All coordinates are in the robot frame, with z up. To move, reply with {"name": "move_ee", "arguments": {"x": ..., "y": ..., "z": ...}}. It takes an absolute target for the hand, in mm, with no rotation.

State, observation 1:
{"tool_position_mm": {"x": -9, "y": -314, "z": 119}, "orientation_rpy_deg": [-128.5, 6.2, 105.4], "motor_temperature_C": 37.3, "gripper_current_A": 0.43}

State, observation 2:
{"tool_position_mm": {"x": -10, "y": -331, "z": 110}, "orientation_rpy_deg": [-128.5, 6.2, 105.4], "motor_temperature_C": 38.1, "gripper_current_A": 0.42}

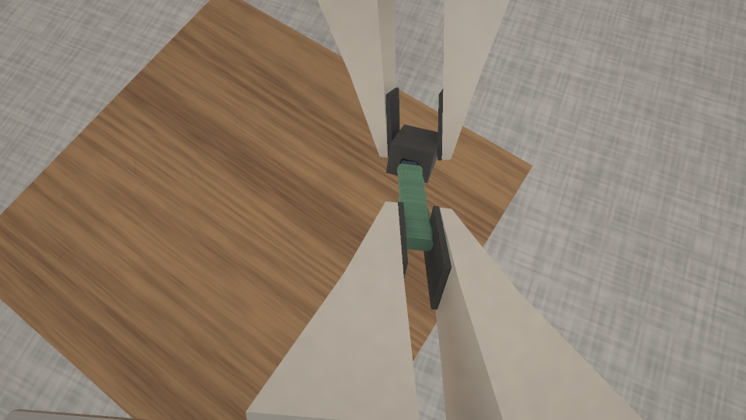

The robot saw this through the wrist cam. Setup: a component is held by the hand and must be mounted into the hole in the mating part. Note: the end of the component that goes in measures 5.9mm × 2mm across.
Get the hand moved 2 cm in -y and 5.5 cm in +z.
{"name": "move_ee", "arguments": {"x": -10, "y": -351, "z": 165}}
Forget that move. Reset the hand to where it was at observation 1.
{"name": "move_ee", "arguments": {"x": -9, "y": -314, "z": 119}}
